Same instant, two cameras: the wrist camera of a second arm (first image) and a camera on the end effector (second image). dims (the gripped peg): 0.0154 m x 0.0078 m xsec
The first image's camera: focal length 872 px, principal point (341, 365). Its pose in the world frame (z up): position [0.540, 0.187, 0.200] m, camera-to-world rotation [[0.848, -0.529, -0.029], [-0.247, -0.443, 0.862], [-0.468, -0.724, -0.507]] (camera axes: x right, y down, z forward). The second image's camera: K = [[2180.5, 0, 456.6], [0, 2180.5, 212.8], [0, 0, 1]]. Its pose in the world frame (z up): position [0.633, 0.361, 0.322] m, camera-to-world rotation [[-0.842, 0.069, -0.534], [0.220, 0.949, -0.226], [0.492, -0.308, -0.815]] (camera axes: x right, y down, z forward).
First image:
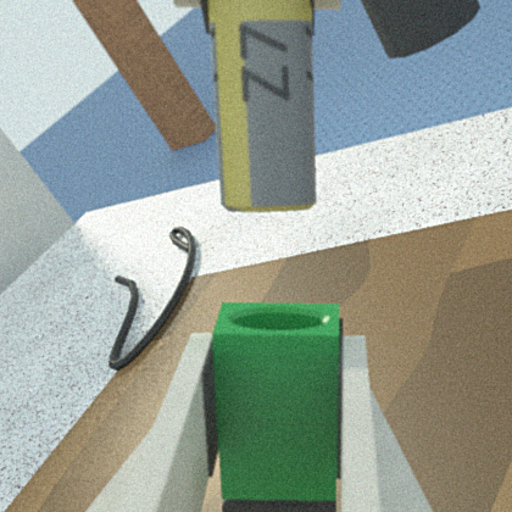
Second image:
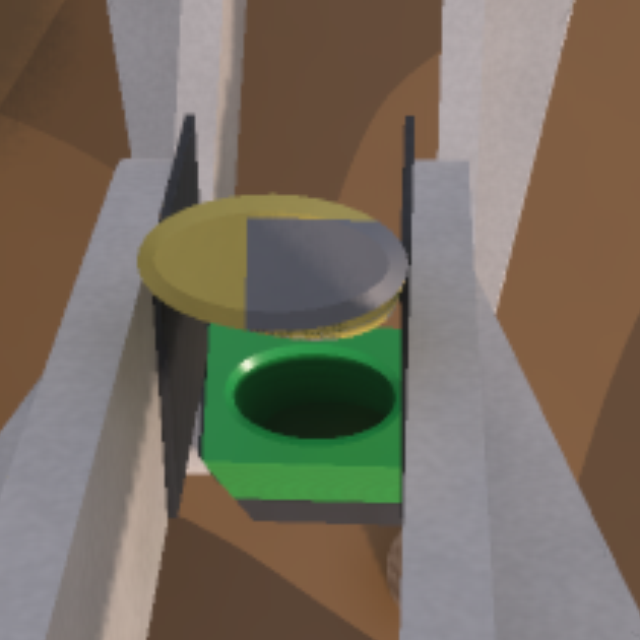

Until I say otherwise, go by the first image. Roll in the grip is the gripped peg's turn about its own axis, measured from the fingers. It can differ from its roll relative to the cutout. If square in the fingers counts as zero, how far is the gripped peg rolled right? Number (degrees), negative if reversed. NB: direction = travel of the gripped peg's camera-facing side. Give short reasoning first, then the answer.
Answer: Across its tip, its midline runs from (228, 210) to (309, 209)
Square in the fingers, that would run from (228, 211) to (309, 209)
So it's rolled about 1° left
So: -1
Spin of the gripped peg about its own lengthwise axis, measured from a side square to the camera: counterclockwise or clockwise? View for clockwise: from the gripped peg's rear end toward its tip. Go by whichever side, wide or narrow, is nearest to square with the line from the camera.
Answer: Clockwise
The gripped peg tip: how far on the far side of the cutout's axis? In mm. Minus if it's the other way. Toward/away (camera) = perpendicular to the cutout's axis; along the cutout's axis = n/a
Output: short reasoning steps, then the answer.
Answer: Tip at (268, 210), cutout at (278, 318)
Gap along the axis ≈ 21.3 mm
Pushed straight in, it lands at (271, 331)
Its miss has a component of 13.1 px closer to the camera
Scale that way ≈ 2.37 px/mm
Offset = 13.1 / 2.37 = 5.5 mm
So: -5.5
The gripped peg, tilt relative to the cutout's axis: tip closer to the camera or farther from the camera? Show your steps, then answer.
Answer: If it were straight, the gripped peg would be seen about 73° from end-on
It's seen about 83° from end-on
Its rear end leans 83 - 73 = 10° farther from the camera, so its tip points closer to the camera
So: Closer
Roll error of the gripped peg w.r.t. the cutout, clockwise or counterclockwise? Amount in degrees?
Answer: Counterclockwise, 1°
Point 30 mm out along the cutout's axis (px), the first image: (275, 147)
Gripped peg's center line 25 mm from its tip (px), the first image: (261, 43)
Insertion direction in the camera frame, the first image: [-0.02, 0.89, 0.45]
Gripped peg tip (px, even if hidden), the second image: (312, 297)
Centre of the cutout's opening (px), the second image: (314, 394)
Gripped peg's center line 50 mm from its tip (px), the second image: (289, 277)
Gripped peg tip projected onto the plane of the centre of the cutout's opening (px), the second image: (324, 339)
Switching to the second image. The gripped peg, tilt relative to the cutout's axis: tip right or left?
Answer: Left
